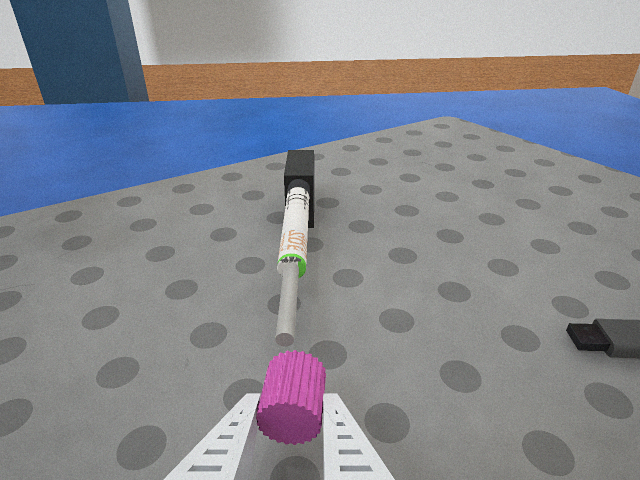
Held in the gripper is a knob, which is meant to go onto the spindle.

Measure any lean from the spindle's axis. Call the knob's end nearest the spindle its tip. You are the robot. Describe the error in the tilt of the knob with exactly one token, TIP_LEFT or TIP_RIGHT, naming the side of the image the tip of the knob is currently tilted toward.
TIP_RIGHT
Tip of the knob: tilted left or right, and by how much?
Right by 4.6°
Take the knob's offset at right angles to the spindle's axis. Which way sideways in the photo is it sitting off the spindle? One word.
right
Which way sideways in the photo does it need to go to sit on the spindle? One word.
left
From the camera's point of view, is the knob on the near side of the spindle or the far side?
The near side.
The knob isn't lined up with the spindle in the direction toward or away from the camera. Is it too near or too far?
Too near
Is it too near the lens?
Yes
